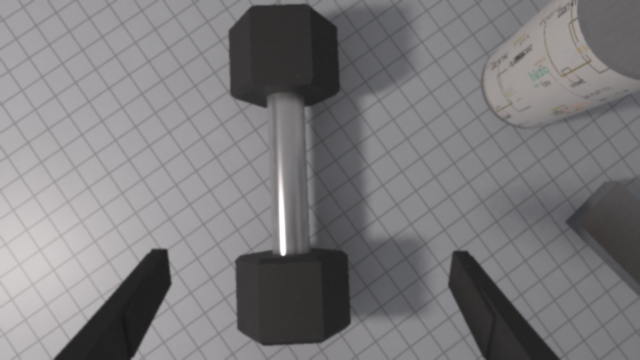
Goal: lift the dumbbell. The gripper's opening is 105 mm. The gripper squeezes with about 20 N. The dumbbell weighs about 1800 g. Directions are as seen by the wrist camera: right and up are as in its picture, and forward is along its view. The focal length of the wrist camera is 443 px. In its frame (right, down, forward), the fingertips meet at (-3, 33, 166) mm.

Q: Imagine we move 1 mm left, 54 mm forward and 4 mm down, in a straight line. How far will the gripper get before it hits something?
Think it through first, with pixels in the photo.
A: Path of the gripper's tip: (310, 267) to (310, 253)
Height above the table: 146 mm to 91 mm
Nothing is in the way.
Answer: All the way

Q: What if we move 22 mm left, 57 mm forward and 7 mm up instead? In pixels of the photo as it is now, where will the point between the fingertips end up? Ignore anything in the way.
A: (268, 231)

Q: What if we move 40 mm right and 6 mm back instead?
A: (420, 270)

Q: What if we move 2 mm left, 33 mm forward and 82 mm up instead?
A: (308, 70)

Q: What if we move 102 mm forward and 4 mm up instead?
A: (314, 228)

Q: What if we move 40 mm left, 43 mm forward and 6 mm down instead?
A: (228, 261)

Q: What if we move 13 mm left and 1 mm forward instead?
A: (277, 267)

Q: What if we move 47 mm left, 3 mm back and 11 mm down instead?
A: (183, 299)

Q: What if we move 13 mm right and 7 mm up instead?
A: (345, 249)
